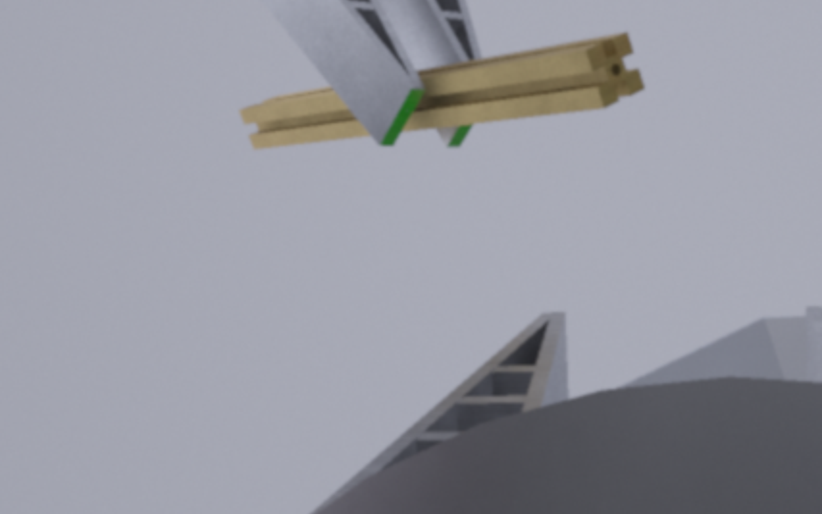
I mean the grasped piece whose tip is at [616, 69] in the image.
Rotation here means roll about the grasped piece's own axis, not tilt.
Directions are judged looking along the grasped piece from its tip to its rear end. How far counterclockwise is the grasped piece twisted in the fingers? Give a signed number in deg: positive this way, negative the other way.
22
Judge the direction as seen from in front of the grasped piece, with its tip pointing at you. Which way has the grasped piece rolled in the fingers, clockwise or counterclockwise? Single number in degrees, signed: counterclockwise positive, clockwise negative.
22
